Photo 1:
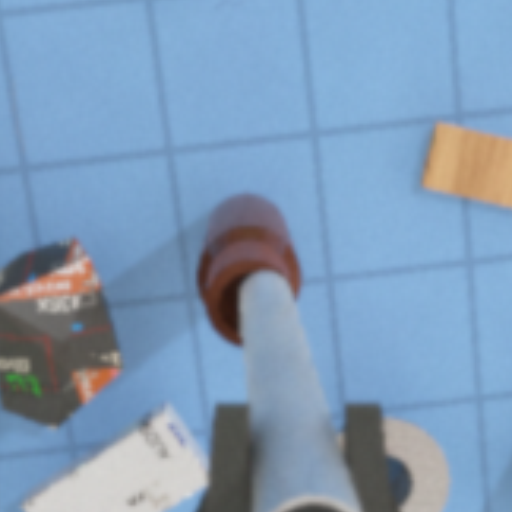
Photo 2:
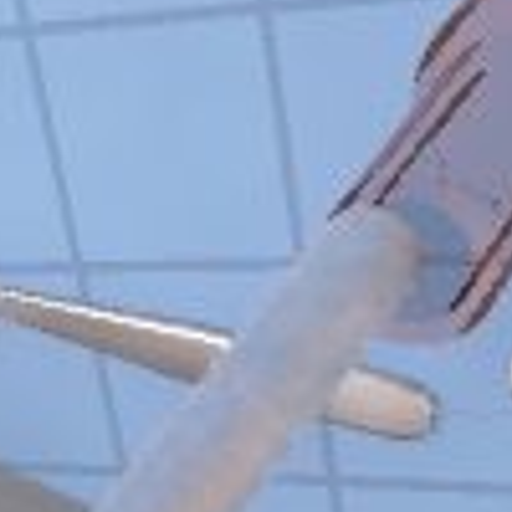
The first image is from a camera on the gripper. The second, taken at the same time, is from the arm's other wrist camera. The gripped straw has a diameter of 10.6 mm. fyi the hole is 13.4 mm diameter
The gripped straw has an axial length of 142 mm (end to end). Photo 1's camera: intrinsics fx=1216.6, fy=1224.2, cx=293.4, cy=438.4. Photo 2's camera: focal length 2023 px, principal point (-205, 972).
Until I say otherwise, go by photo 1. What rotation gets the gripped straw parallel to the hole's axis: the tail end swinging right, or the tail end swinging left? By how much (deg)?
1° left
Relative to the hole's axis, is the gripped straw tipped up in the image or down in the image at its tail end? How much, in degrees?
0°
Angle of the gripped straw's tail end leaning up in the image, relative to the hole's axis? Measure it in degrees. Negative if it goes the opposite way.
0
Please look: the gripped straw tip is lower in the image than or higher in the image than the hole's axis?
higher
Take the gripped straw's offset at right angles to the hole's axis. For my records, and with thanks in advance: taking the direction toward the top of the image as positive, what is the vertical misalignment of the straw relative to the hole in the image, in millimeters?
+2.3 mm
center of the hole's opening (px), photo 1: (250, 304)
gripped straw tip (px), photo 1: (266, 297)
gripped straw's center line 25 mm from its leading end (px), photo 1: (270, 319)
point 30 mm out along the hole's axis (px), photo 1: (251, 332)
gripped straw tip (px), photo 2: (369, 256)
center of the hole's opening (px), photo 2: (409, 262)
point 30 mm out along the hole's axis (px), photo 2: (293, 422)
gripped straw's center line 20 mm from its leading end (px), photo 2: (289, 359)
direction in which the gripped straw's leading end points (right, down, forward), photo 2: [0.53, -0.67, 0.52]
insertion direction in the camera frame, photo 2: [0.52, -0.68, 0.51]
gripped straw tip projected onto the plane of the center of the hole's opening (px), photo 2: (387, 231)
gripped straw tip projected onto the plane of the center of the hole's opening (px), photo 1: (265, 293)
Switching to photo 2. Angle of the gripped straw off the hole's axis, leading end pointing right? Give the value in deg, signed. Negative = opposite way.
1
